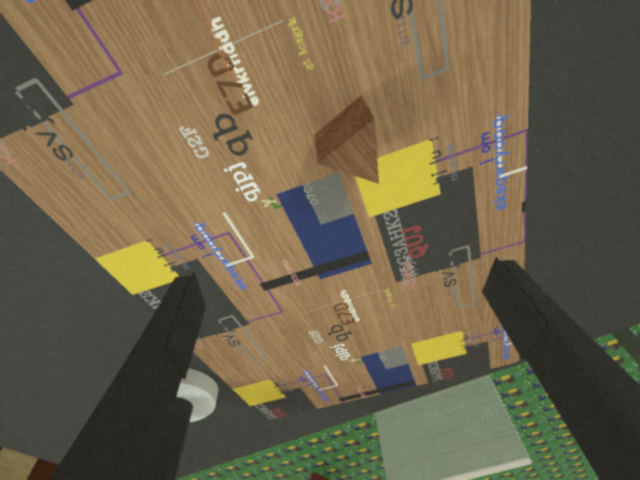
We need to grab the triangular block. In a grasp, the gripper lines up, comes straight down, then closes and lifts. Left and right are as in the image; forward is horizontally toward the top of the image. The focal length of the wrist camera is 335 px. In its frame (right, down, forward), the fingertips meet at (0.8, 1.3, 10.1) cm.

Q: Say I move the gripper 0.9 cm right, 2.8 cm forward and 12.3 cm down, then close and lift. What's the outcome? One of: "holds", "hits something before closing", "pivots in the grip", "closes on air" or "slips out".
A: closes on air
